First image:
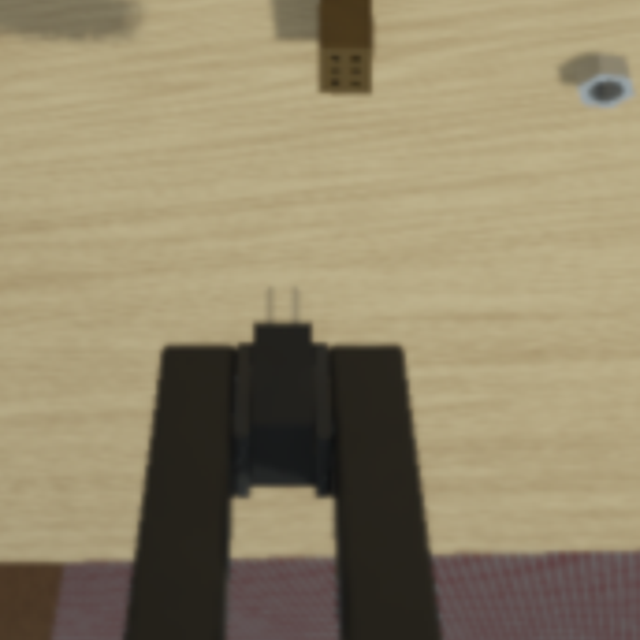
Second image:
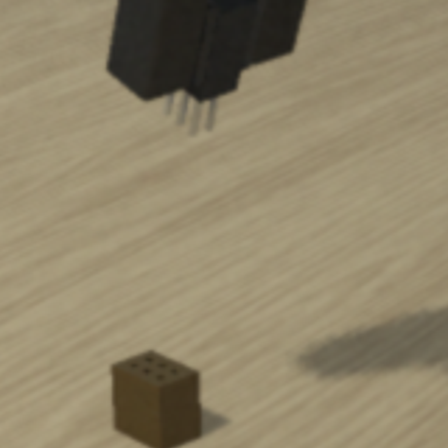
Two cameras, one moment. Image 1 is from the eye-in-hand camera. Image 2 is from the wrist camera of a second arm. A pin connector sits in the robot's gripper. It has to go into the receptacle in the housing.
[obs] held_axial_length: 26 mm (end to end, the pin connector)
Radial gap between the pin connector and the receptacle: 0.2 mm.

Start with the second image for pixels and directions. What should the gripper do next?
Swing the pin connector's back end 11° left and 18° to the far side, pivoting on its leading end. Shift the pin connector 6.8 mm left and 5.5 mm to the near side. Then push it straight in.
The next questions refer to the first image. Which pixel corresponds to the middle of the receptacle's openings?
(345, 71)
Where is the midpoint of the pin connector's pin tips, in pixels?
(282, 307)
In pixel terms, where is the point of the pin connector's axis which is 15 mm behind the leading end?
(282, 387)
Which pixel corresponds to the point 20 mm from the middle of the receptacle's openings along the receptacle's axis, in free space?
(344, 169)
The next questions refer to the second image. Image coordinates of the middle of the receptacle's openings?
(154, 367)
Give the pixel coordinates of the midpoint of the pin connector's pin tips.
(187, 121)
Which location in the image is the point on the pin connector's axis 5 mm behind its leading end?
(192, 97)
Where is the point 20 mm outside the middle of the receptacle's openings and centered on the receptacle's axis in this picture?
(151, 264)
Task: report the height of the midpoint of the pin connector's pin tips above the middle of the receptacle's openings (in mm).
44.2
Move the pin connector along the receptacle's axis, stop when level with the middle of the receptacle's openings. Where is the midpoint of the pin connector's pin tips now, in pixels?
(193, 354)
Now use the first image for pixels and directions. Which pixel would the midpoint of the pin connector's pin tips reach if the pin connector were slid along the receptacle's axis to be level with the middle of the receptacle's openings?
(294, 69)
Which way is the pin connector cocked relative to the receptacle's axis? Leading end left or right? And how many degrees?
3° left
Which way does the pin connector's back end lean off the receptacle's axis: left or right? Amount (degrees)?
3° right
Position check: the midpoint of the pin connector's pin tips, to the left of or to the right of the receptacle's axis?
Left
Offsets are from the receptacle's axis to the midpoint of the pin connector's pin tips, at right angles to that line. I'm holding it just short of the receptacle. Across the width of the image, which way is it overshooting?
To the left.
